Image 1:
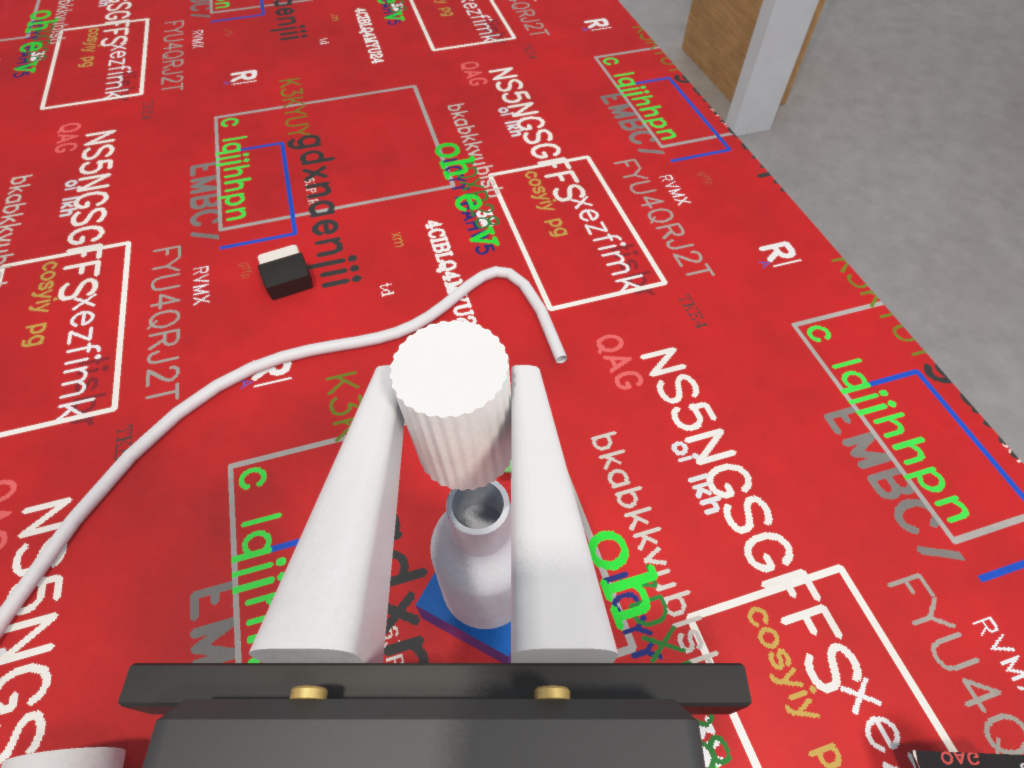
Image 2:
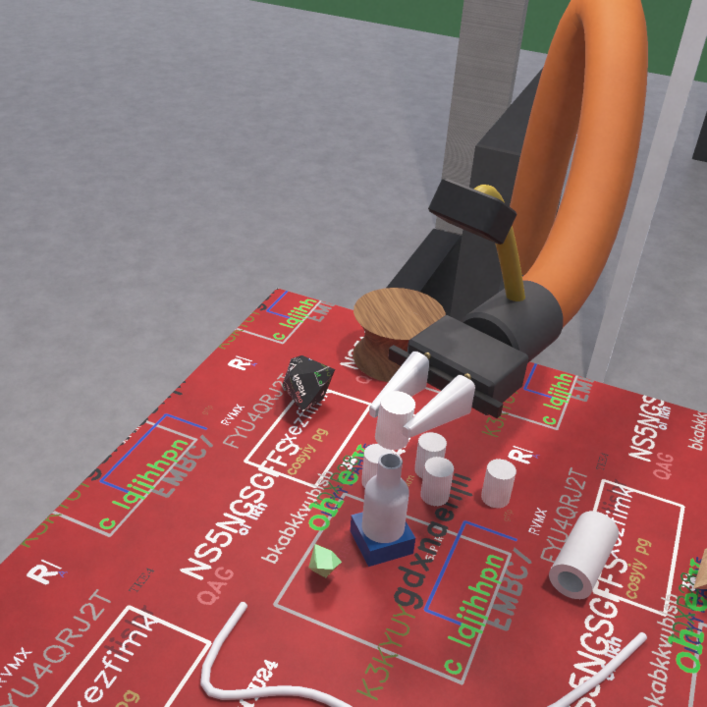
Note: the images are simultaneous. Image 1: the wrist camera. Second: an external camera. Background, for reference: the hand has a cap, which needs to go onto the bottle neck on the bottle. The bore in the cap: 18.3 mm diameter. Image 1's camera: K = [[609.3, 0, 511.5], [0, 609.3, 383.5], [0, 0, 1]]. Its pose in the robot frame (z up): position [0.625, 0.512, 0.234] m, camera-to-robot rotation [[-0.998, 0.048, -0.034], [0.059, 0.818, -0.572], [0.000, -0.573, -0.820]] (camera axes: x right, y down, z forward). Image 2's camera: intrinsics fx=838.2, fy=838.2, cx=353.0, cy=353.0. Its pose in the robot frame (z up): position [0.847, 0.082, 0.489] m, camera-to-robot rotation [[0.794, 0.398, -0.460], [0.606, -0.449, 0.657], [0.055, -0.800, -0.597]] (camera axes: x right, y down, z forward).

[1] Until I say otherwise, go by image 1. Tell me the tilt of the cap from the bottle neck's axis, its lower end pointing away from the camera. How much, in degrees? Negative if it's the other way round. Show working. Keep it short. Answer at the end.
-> If it were straight, the cap would be seen about 29° from end-on
It's seen about 29° from end-on
Its top leans 29 - 29 = 0°
So: 0
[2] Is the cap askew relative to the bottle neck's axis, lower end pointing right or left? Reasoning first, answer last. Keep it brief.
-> Lower end at x=466, y=445
30 mm back along its center line: x=450, y=371
If it were straight, that would be at x=457, y=369
The difference has a component of 7.1 px left
At about 5.2 px/mm, that's 7.1 / 5.2 = 1.4 mm
Its top leans asin(1.4 / 30) = 3° that way, so its lower end points right
So: Right
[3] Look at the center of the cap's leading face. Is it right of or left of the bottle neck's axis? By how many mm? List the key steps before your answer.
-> Lower end at x=466, y=445, bottle neck at x=477, y=504
Gap along the axis ≈ 24.4 mm
Pushed straight on, it lands at x=472, y=490
Its miss has a component of 3.8 px left
Scale that way ≈ 3.79 px/mm
Offset = 3.8 / 3.79 = 1.0 mm
So: Left, 1.0 mm
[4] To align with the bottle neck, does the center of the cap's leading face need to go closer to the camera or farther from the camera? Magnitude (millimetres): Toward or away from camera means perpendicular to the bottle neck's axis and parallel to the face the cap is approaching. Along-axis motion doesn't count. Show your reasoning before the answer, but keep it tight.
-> Image 1: lower end at x=466, y=445, bottle neck at x=477, y=504
Image 2: lower end at x=391, y=438, bottle neck at x=390, y=460
Let g be the gap along the axis, d the offset away from image 1's camera, and s the offset to the right in image 1
s ≈ -1.0 mm
In image 1 it looks 13.6 mm out along the axis: 0.41 g + 0.91 d + 0.01 s = 13.6
In image 2 it looks 14.8 mm out along the axis: 0.72 g - 0.62 d + 0.3 s = 14.8
Solving: g = 24.4 mm, d = 4.0 mm
So: Closer, 4.0 mm
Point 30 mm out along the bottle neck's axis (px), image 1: x=471, y=448
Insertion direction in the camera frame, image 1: [0.00, 0.57, 0.82]
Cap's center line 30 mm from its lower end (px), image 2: x=397, y=404
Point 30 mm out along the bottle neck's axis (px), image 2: x=394, y=428
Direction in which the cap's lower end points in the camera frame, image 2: [-0.10, 0.79, 0.61]
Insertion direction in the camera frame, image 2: [-0.05, 0.80, 0.60]
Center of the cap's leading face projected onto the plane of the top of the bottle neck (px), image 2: x=388, y=464
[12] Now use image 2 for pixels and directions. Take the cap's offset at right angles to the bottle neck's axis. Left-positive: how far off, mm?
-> 0.9 mm
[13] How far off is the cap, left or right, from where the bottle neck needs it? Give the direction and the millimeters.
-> 0.9 mm left
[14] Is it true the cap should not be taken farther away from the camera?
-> No
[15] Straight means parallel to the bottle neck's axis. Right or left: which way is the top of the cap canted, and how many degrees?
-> Right, 3 degrees
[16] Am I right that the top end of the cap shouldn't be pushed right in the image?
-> Yes
